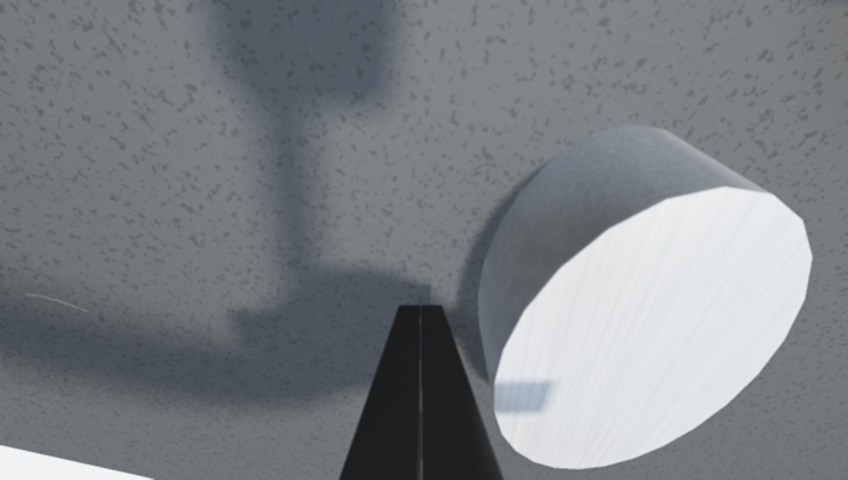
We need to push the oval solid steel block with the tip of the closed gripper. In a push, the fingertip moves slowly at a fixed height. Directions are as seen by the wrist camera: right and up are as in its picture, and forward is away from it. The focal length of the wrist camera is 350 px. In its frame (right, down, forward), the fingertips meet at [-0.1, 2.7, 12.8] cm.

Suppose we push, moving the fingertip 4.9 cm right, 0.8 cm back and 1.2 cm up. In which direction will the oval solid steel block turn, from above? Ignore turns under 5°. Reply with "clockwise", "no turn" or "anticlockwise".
clockwise
